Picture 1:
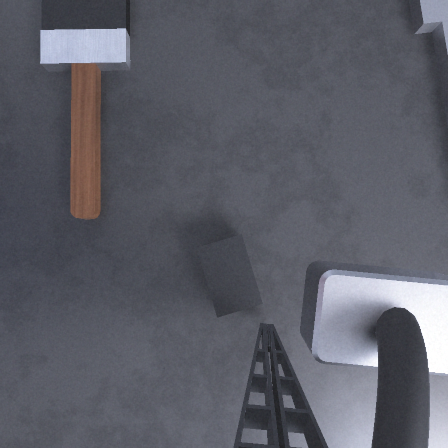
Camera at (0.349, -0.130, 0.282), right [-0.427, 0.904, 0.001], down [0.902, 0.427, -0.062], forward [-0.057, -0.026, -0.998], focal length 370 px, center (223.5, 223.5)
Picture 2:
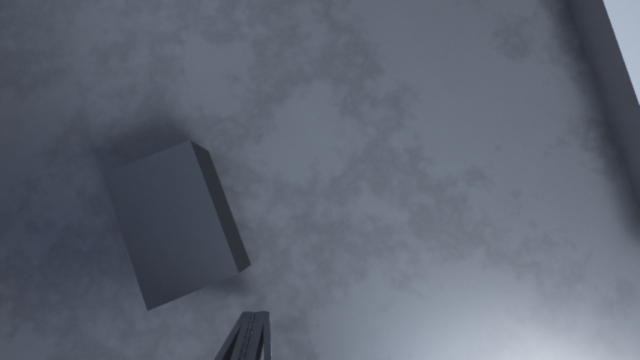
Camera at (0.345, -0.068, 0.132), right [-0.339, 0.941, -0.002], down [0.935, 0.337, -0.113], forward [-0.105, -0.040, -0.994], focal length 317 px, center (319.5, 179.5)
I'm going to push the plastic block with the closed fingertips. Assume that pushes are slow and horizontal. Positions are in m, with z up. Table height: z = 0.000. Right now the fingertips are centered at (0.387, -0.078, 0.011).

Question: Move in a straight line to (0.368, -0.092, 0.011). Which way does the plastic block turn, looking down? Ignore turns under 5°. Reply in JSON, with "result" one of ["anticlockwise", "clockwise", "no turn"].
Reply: {"result": "anticlockwise"}

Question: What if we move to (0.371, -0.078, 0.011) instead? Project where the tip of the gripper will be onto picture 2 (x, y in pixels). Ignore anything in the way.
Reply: (272, 274)

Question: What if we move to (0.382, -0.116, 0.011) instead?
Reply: (165, 266)

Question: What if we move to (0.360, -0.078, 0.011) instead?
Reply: (282, 245)
